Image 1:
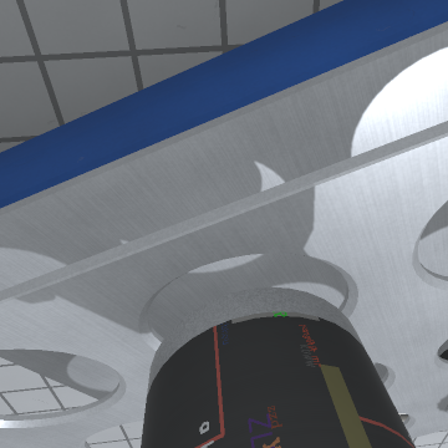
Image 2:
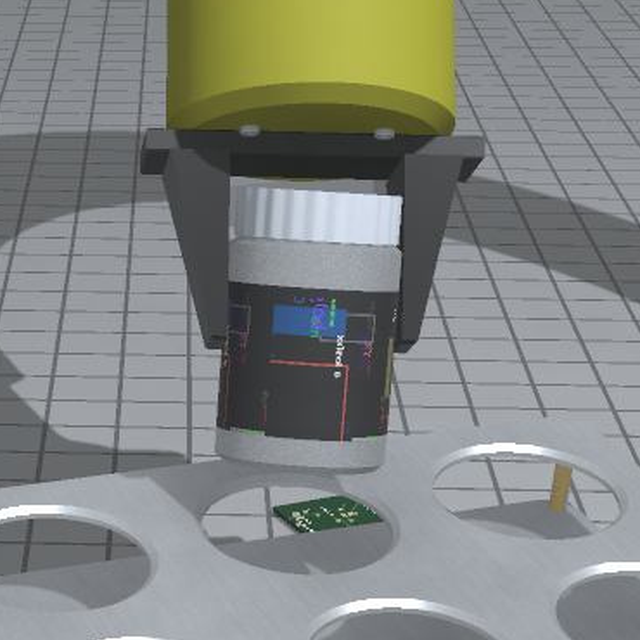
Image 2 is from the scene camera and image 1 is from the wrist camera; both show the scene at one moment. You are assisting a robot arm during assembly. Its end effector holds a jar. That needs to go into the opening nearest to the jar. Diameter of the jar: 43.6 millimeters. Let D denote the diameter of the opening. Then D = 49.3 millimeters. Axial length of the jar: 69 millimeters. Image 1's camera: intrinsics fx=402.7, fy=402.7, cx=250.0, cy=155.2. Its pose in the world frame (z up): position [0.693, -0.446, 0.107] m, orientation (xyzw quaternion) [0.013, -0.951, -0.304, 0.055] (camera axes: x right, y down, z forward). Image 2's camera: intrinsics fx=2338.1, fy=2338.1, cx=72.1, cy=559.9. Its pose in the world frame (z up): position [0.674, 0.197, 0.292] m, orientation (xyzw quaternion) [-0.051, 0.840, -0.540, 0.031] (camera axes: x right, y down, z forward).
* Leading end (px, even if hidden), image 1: [257, 368]
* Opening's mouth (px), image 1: [251, 318]
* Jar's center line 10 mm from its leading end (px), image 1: [265, 413]
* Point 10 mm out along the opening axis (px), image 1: [257, 361]
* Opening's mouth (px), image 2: [297, 522]
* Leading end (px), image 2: [298, 464]
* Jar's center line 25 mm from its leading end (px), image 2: [306, 366]
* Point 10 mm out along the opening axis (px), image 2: [300, 487]
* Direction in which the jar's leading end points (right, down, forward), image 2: [-0.06, 0.99, 0.16]
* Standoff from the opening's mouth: 13.7 mm
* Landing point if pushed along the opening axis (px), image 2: [294, 510]
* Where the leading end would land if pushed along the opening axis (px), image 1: [248, 306]

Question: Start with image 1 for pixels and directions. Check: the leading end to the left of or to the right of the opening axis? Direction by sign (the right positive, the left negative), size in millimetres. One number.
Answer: -0.3

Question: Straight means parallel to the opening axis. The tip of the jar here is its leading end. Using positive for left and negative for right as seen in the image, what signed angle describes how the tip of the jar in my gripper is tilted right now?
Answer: 1.9°

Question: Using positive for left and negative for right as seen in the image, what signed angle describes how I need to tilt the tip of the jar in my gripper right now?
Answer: -1.9°

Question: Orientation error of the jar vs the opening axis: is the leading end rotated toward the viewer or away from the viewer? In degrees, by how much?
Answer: Away, 21.2°

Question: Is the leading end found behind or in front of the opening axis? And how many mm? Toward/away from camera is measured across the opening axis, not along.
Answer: In front, 6.0 mm

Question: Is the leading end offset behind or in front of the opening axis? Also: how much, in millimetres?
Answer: In front, 6.0 mm

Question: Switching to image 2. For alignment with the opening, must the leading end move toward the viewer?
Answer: Yes

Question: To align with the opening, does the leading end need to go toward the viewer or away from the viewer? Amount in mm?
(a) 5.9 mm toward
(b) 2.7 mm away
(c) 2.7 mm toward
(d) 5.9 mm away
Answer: a
